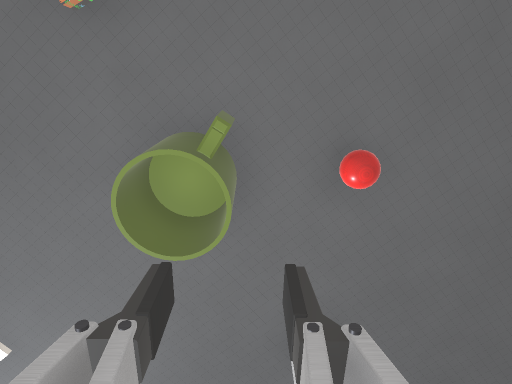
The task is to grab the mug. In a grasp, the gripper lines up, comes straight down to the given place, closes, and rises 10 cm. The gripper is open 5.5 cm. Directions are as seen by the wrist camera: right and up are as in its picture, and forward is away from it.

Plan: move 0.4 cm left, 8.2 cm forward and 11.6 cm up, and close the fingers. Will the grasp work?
No.

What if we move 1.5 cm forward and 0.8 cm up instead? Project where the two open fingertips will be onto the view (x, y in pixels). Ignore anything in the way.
(180, 260) and (281, 261)

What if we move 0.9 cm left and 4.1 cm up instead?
(154, 200) and (264, 202)

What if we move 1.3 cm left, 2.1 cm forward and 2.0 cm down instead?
(160, 306) and (257, 308)

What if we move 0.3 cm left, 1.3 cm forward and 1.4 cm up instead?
(173, 250) and (275, 251)

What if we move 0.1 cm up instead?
(173, 281) and (283, 282)

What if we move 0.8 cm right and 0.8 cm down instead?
(189, 299) and (299, 300)

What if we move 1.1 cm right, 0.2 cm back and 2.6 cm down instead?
(195, 336) and (307, 337)

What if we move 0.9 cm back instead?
(168, 288) and (285, 289)
